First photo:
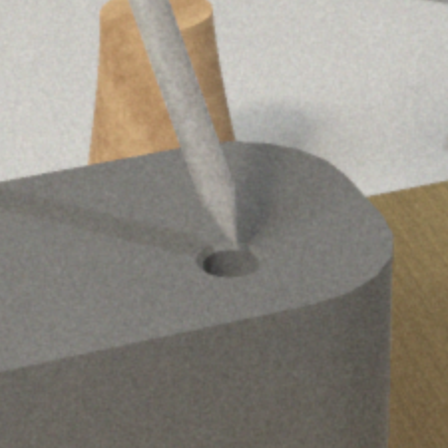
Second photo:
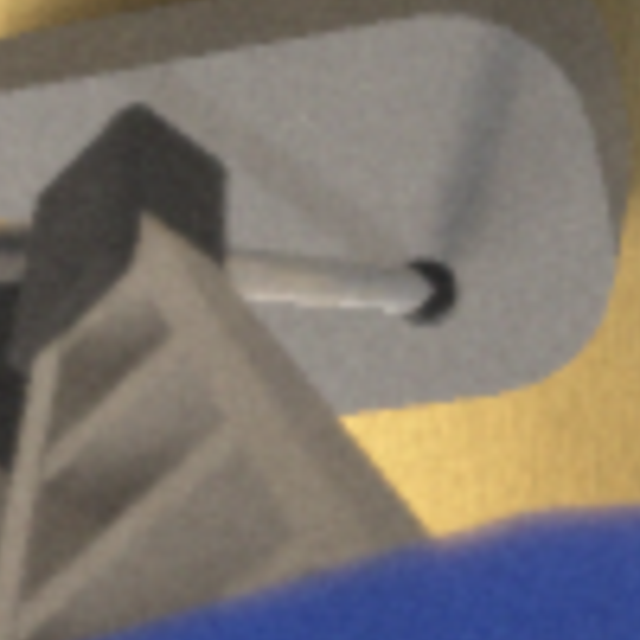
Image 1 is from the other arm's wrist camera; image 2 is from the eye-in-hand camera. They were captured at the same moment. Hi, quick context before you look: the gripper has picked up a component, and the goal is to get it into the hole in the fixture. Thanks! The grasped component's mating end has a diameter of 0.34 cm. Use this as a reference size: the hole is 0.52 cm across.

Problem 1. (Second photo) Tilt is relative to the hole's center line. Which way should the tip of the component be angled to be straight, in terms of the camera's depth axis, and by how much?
Toward the camera, 13.8°

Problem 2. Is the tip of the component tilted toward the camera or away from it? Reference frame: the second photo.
away

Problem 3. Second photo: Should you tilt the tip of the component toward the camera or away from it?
toward

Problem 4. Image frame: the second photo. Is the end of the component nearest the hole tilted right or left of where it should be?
right

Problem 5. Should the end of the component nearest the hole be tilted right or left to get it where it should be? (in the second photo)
left
